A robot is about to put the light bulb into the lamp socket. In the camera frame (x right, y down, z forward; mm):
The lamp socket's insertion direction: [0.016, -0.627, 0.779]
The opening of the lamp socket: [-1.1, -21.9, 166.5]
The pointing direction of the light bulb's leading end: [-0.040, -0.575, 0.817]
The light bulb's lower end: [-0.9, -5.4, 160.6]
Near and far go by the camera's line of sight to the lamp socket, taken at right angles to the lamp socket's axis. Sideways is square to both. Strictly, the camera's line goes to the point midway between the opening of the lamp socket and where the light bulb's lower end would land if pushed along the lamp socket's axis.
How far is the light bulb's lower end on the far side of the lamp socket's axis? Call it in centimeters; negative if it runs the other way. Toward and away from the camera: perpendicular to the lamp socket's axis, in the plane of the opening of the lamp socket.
0.91
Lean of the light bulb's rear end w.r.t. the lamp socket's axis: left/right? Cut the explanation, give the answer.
right
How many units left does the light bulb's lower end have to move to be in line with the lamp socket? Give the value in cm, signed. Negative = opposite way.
0.07
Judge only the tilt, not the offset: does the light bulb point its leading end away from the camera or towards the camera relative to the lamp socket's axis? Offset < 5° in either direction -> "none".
none
